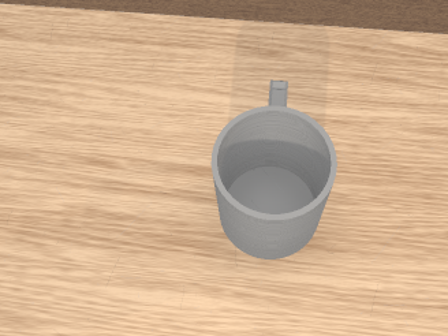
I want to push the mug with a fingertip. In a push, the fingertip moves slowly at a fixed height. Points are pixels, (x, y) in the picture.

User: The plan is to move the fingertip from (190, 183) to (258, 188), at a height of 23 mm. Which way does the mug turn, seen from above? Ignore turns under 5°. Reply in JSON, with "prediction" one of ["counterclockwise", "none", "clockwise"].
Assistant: {"prediction": "none"}
